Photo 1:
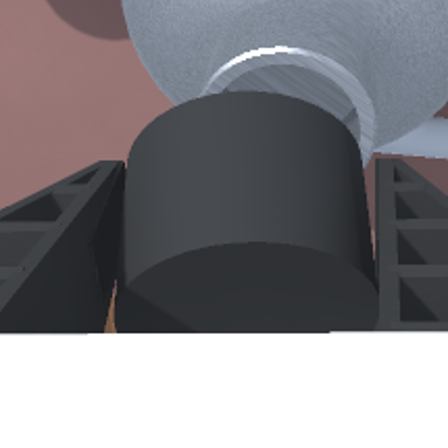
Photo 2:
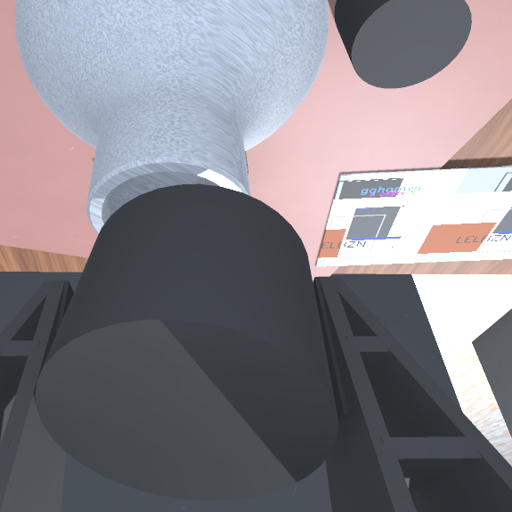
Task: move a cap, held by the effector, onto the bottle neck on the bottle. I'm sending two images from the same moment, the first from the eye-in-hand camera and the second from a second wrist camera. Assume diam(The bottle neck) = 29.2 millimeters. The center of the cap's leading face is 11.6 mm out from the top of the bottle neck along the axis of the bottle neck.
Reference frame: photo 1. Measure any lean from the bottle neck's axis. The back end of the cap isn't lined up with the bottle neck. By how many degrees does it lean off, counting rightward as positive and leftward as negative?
+9°

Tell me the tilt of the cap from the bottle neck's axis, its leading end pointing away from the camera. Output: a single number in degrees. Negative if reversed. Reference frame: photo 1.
-15

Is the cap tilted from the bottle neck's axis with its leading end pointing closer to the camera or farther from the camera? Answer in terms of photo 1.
closer

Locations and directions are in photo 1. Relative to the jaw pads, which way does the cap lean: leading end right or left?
left
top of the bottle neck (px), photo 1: x=285, y=131
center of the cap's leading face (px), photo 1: x=246, y=171
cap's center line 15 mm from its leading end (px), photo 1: x=247, y=254
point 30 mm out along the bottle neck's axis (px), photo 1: x=267, y=248
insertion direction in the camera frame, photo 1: [0.01, -0.52, 0.85]
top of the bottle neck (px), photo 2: x=169, y=217
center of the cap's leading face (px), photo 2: x=198, y=275
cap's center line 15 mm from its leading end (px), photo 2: x=190, y=351
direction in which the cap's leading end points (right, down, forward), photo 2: [0.11, -0.53, 0.84]
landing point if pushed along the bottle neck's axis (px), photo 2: x=197, y=217
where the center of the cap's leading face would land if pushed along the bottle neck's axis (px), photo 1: x=254, y=130
